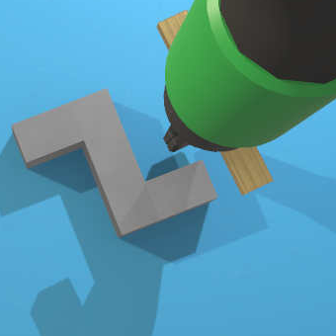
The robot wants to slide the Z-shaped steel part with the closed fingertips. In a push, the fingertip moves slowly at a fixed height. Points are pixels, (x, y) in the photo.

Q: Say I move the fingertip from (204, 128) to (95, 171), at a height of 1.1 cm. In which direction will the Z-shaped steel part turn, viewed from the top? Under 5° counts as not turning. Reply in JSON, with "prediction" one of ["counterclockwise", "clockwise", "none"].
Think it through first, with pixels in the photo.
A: In the photo, it goes mostly left.
The center of mass is at (112, 164).
The push's line passes through the center of mass.
Pushing left, through the center of mass, slides it with almost no turn.
Answer: {"prediction": "none"}
